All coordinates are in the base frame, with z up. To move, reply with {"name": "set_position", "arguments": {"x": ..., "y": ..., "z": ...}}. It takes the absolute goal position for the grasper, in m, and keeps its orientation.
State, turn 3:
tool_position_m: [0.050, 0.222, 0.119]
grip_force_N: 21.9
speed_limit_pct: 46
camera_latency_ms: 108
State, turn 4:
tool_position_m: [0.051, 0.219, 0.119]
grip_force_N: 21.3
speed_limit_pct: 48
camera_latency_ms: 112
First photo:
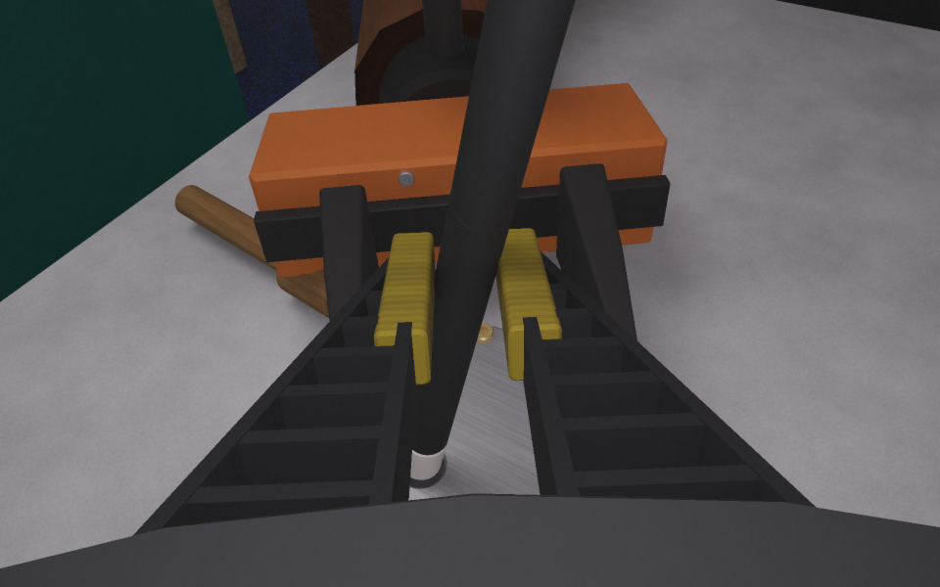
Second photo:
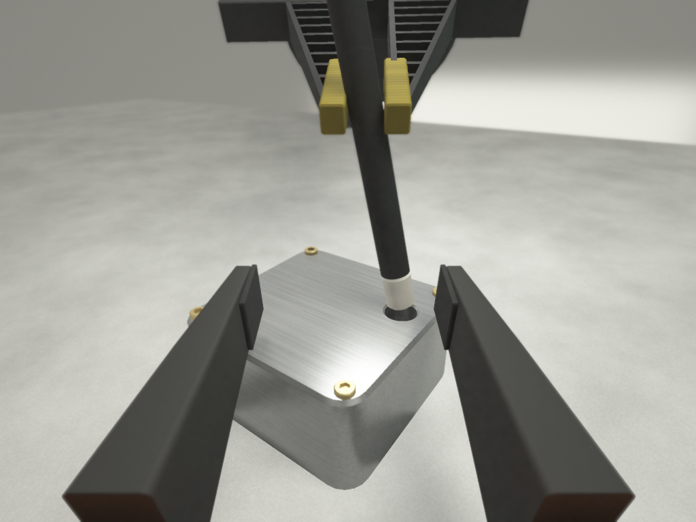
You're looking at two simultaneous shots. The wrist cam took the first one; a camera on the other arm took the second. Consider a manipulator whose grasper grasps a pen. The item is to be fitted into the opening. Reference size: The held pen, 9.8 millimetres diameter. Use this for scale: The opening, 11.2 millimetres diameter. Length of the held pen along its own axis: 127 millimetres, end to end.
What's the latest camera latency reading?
112 ms

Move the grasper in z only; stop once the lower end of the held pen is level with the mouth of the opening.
{"name": "set_position", "arguments": {"x": 0.051, "y": 0.219, "z": 0.117}}
